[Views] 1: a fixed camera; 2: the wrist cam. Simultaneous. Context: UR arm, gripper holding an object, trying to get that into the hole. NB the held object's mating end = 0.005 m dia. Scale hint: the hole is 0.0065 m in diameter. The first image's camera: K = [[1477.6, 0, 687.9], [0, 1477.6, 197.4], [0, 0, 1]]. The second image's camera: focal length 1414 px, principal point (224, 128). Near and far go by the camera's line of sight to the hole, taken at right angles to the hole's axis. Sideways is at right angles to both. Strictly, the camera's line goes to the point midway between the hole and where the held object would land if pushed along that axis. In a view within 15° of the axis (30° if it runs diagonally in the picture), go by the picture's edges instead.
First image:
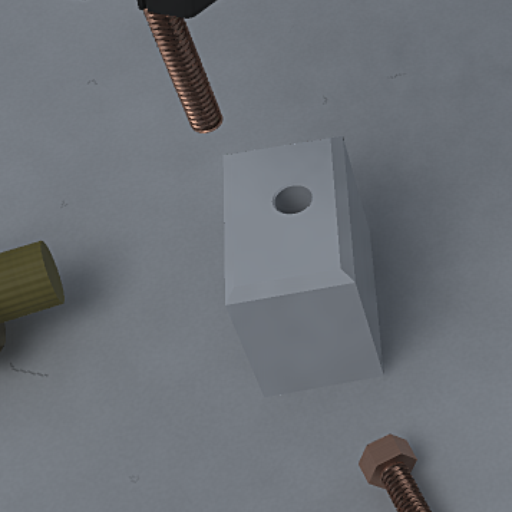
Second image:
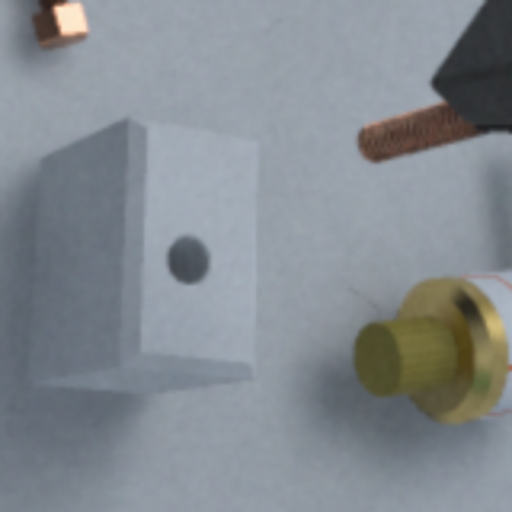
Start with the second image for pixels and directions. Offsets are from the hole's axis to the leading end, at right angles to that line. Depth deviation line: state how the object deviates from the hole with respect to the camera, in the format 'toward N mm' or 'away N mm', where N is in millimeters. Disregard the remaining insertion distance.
away 10.1 mm
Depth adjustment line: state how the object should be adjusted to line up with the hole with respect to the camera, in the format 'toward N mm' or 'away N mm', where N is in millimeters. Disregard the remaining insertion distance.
toward 10.1 mm
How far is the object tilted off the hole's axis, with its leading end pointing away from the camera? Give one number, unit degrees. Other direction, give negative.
-1
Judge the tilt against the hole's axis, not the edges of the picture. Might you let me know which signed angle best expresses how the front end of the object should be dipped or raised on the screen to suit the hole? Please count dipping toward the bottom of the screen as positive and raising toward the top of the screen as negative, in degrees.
+2°
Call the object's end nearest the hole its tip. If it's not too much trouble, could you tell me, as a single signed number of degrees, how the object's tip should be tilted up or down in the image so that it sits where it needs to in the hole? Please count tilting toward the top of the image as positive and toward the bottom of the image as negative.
-2°
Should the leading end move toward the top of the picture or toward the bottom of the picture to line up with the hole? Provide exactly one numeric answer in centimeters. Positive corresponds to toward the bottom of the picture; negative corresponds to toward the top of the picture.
+0.72
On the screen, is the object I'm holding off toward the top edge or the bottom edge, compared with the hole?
top
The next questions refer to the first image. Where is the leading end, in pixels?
(207, 122)
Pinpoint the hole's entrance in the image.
(293, 198)
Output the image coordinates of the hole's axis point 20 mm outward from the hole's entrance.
(266, 119)
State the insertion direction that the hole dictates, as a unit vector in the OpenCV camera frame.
[0.01, 0.65, 0.76]
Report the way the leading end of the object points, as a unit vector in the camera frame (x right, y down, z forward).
[0.05, 0.67, 0.74]
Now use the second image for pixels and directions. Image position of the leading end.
(371, 144)
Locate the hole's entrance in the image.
(189, 260)
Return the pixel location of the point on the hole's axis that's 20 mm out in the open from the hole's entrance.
(273, 236)
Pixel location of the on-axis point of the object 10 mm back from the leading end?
(426, 128)
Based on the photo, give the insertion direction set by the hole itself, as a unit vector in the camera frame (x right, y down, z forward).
[-0.54, 0.23, 0.81]
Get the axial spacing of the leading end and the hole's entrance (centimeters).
3.15 cm
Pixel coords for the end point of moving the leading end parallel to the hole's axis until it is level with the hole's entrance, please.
(230, 192)
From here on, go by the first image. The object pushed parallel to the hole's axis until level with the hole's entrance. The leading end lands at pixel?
(256, 251)
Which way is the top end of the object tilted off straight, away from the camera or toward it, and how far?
Away from the camera, 2 degrees
